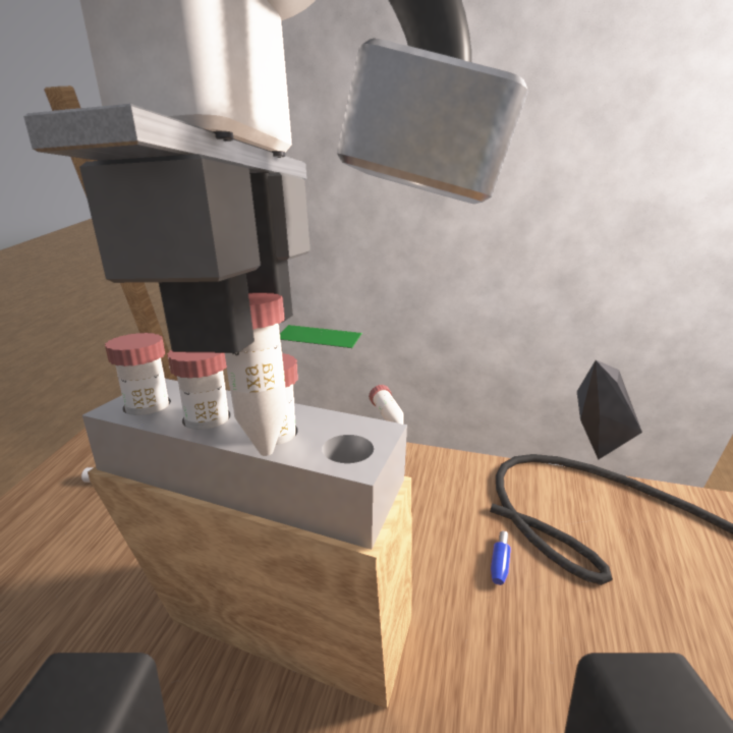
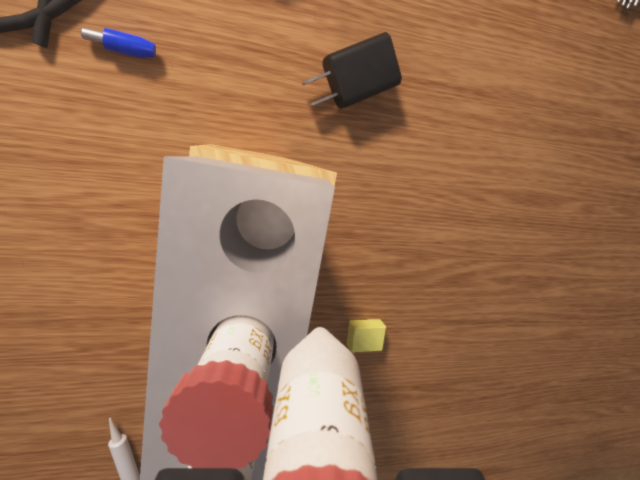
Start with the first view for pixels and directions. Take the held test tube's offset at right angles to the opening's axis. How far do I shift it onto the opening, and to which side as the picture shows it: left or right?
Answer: 28.2 mm to the right
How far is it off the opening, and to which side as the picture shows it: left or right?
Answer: 28.2 mm to the left
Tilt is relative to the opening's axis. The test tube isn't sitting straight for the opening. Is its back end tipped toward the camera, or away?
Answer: Away
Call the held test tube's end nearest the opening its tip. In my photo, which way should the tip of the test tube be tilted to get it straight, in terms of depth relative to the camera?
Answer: Away from the camera
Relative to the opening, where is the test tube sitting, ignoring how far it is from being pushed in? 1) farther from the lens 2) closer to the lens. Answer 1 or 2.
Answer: 2
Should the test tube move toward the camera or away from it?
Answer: away
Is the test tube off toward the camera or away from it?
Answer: toward
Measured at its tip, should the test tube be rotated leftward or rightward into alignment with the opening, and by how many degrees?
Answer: Leftward, 2°
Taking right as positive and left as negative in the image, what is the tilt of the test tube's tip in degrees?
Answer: 2°
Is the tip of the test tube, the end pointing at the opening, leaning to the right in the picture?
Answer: Yes
